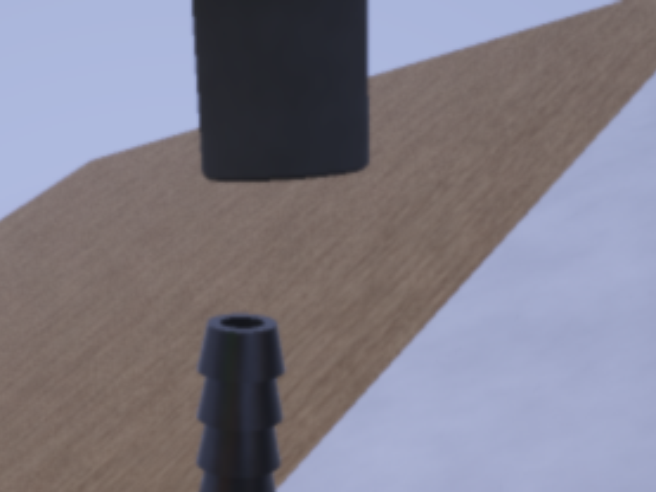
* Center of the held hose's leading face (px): (285, 173)
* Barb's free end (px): (242, 322)
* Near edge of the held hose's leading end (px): (286, 181)
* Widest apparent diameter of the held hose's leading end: 166 px
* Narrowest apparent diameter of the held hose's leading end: 14 px
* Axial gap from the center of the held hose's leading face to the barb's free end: 0.0110 m
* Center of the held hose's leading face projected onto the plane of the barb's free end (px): (278, 342)
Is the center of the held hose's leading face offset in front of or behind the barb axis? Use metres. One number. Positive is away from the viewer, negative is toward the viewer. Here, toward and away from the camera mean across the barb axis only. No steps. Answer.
-0.0050
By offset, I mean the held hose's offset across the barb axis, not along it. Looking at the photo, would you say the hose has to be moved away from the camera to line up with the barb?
Yes
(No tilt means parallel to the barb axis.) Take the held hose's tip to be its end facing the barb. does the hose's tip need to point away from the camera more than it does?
yes
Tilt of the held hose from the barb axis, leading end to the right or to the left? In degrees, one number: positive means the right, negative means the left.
5
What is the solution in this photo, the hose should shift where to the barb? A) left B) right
A
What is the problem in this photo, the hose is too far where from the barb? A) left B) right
B
